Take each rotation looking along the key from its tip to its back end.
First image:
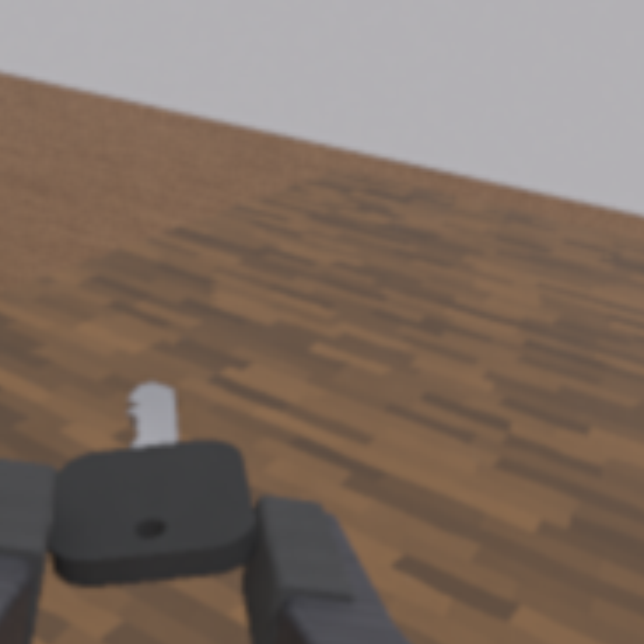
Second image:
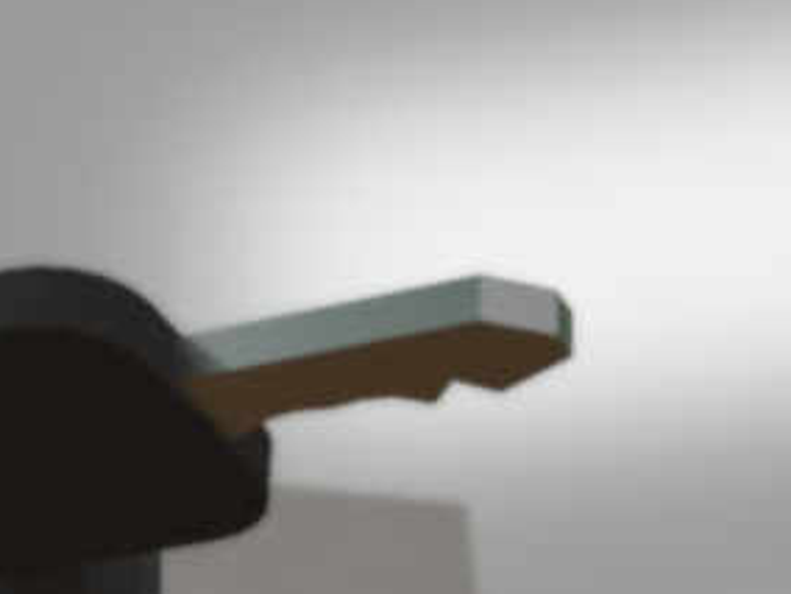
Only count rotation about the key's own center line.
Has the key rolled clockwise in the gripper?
Yes
